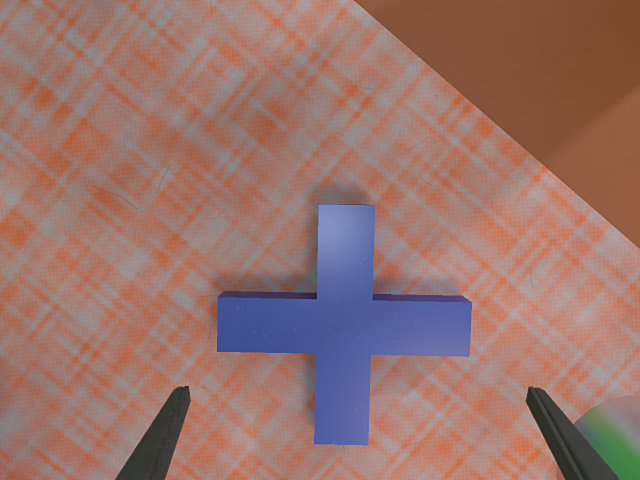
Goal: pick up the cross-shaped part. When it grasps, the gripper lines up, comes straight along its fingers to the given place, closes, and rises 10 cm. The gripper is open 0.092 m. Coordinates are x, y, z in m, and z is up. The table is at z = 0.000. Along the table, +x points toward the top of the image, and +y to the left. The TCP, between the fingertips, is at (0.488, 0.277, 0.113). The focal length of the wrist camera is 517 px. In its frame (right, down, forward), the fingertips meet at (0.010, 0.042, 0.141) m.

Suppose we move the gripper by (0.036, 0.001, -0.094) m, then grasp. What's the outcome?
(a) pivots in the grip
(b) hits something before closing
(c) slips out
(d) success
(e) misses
e
